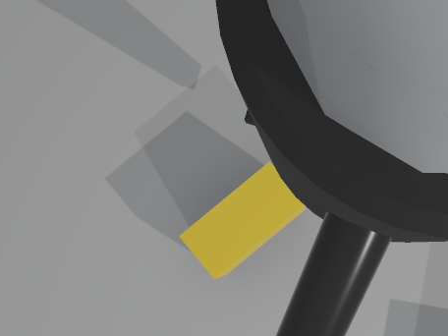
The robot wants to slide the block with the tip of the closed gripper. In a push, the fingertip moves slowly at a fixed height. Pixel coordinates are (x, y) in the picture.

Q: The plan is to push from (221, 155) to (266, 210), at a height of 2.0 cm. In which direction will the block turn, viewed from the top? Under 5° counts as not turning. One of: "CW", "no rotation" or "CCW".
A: CW
